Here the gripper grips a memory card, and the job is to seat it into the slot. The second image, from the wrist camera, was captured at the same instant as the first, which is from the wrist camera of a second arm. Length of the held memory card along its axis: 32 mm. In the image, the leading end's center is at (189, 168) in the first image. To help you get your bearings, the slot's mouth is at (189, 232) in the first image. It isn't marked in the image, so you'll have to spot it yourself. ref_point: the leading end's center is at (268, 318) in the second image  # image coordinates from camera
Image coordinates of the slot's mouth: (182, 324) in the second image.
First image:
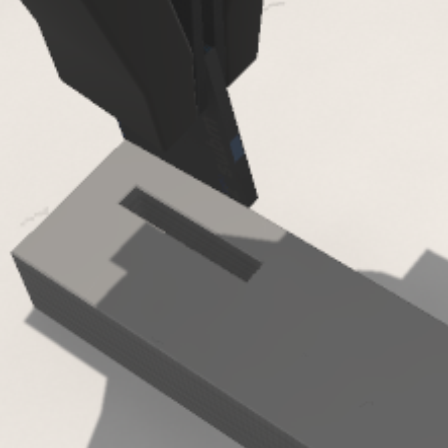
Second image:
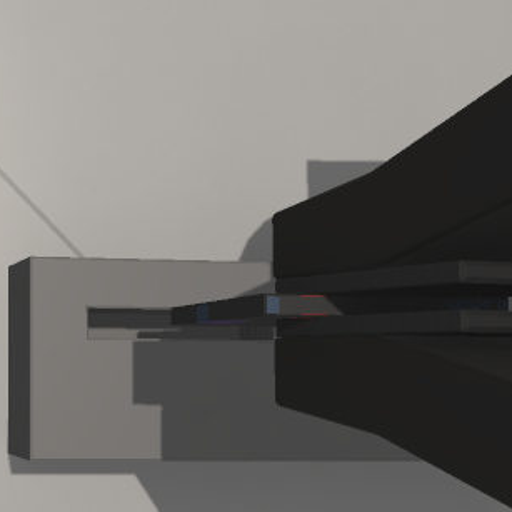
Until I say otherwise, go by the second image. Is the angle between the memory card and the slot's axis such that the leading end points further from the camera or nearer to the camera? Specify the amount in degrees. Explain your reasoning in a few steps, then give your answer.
If it were straight, the memory card would be seen about 23° from end-on
It's seen about 20° from end-on
Its rear end leans 23 - 20 = 3° nearer to the camera, so its leading end points further from the camera
=> Further, 3°
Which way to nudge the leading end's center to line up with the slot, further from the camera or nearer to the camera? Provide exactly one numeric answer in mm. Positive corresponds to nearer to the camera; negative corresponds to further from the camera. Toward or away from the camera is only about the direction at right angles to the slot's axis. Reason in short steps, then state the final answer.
The second image: leading end at (268, 318), slot at (182, 324)
The first image: leading end at (189, 168), slot at (189, 232)
Let g be the gap along the axis, d the offset away from the second image's camera, and s the offset downward in the second image
s ≈ 0.5 mm
In the second image it looks 10.1 mm out along the axis: 0.32 g + 0.95 d = 10.1
In the first image it looks 8.6 mm out along the axis: 0.59 g - 0.58 d - 0.56 s = 8.6
Solving: g = 19.2 mm, d = 4.2 mm
=> 4.2
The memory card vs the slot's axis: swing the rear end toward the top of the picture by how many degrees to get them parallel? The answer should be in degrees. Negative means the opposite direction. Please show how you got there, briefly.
Leading end at (268, 318)
30 mm back along its center line: (379, 307)
If it were straight, that would be at (391, 303)
The difference has a component of 2.3 px toward the bottom of the picture
At about 10.53 px/mm, that's 2.3 / 10.53 = 0.2 mm
Its rear end leans asin(0.2 / 30) = 0° that way
=> 0
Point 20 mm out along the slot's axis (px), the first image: (166, 152)
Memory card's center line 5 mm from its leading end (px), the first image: (182, 146)
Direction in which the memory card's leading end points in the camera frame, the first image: [0.11, 0.65, 0.75]
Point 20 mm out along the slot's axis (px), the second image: (237, 317)
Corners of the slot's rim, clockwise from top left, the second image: (88, 307), (274, 311), (274, 340), (88, 337)
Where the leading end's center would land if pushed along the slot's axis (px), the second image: (212, 324)
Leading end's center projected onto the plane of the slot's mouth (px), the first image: (210, 244)
